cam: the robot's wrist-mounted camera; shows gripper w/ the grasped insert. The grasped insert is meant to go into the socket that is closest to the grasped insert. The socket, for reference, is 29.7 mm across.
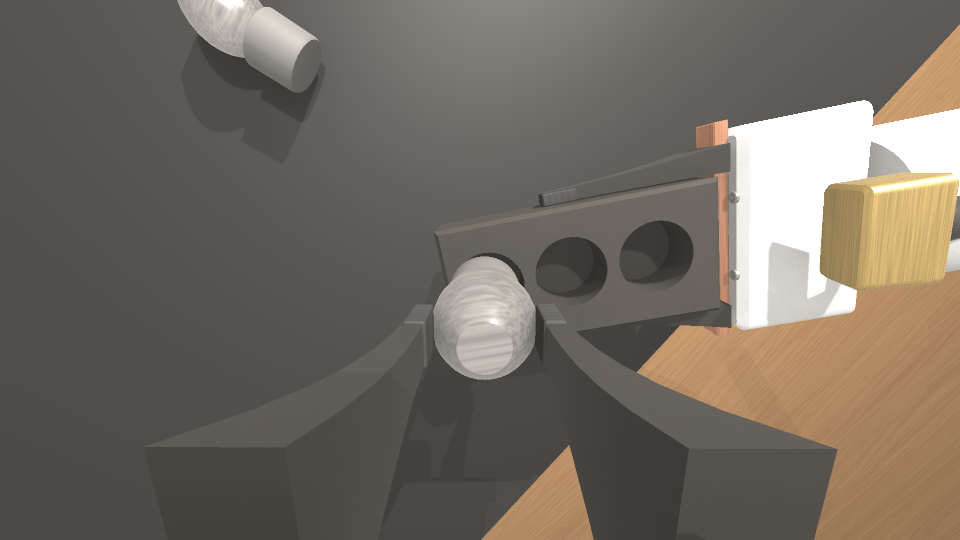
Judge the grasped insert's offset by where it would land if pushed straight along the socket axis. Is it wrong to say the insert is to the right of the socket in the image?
Yes
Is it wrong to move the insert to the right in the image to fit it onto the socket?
No
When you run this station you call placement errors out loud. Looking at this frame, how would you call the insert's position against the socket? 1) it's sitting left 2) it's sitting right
1
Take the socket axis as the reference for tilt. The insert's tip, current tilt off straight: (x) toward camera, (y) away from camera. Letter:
y
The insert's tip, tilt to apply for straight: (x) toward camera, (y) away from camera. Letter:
x
